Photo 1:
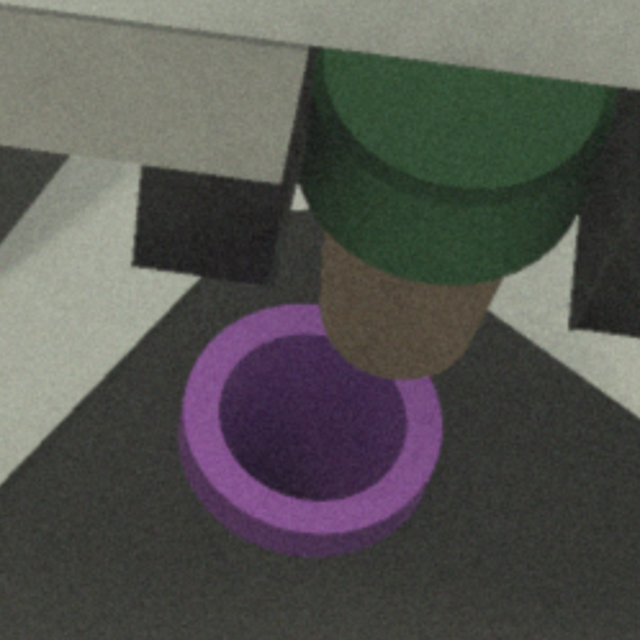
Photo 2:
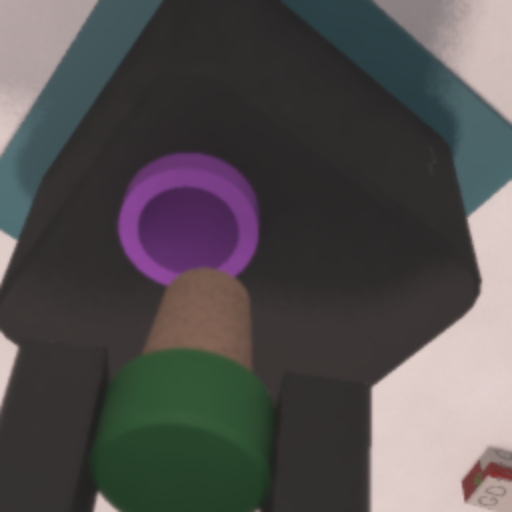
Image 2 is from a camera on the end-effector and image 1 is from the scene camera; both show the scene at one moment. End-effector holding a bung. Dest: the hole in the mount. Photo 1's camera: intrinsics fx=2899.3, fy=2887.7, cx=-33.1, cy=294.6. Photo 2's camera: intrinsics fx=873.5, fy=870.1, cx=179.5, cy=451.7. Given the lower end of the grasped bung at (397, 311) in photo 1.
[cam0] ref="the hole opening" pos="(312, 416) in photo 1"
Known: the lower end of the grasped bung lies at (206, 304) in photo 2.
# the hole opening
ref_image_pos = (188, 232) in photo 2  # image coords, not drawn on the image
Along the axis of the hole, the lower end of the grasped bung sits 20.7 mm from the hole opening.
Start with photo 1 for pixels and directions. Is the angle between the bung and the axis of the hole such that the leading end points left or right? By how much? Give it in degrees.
Right, 1°

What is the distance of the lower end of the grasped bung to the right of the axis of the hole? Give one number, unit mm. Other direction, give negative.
+4.6

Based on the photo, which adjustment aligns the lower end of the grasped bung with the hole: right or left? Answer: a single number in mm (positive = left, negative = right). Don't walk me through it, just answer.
+4.6
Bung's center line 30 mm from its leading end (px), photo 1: (448, 127)
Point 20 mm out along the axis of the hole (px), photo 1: (342, 314)
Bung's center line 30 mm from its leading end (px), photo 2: (185, 437)
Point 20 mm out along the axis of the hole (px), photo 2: (177, 301)
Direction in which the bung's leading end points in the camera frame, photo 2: [0.12, -0.73, 0.68]
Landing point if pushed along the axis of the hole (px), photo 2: (215, 232)
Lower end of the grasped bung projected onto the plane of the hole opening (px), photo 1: (363, 417)

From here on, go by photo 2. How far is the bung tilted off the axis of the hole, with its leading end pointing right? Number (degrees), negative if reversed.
+1

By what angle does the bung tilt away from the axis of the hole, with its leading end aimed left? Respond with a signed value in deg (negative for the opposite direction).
-1
